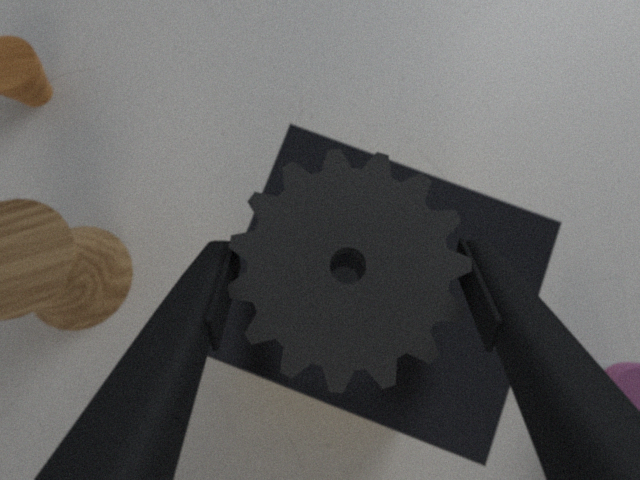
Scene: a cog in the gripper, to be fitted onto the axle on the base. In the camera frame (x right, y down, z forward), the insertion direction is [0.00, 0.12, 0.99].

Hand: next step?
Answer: Move the cog 2.6 mm toward the bottom of the picture. Then push it straight on.

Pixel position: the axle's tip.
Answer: [344, 281]

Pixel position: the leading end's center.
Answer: [346, 269]

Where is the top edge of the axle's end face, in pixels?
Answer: [344, 266]

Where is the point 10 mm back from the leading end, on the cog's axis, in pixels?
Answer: [347, 265]

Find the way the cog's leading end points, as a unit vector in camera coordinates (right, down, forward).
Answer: [0.03, 0.15, 0.99]

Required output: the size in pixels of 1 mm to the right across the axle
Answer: 3.9

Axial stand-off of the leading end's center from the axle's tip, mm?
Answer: Can't tell exactly from nearly end-on: about 4 to 16 mm. A side view would help.

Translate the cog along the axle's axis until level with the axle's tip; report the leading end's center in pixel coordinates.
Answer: [344, 270]
